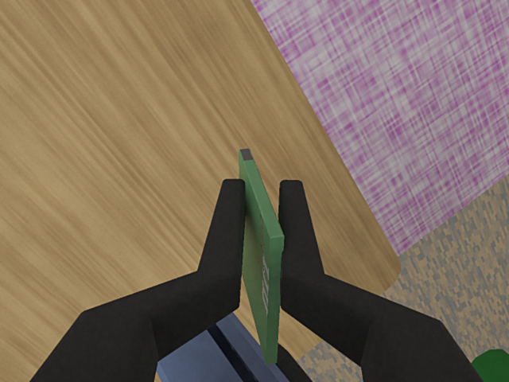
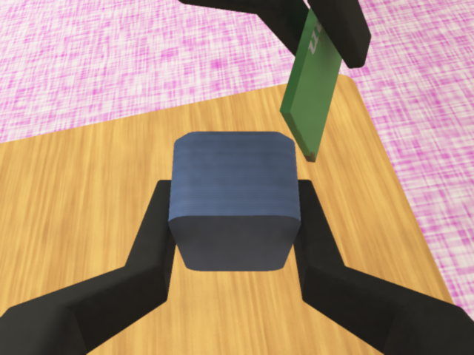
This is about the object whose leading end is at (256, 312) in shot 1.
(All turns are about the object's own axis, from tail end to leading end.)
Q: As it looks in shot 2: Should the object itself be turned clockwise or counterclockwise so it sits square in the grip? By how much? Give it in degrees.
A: counterclockwise, 13.8 degrees

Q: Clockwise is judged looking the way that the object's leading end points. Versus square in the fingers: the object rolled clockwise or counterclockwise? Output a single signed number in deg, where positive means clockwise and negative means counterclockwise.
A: -13.8

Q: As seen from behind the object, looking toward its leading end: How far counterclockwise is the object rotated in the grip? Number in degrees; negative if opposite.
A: +13.8

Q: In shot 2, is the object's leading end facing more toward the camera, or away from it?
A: toward
